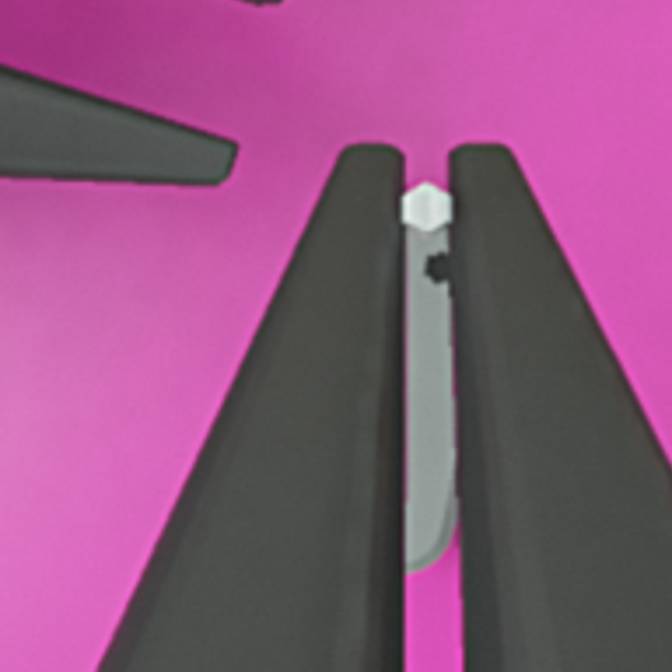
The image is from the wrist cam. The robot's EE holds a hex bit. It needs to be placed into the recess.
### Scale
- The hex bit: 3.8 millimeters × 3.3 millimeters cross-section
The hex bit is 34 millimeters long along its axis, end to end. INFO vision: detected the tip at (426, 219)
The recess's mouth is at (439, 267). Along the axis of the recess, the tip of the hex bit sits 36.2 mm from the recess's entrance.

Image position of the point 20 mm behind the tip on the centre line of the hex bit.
(426, 214)
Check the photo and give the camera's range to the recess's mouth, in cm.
17.2 cm
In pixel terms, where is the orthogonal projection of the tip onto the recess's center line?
(443, 272)
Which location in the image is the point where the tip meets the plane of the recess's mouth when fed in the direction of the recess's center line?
(426, 225)
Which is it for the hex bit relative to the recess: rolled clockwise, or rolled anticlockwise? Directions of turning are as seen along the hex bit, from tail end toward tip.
anticlockwise
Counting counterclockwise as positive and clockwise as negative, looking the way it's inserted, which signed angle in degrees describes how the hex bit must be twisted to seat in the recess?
-12°
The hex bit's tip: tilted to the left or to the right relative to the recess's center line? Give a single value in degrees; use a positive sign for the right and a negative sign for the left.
0
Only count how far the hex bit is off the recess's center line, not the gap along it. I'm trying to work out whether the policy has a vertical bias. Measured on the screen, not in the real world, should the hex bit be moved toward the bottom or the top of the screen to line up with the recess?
Bottom
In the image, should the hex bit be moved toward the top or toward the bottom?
Bottom
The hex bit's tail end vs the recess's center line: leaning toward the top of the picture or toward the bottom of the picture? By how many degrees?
0 deg
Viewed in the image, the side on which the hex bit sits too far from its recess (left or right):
Left
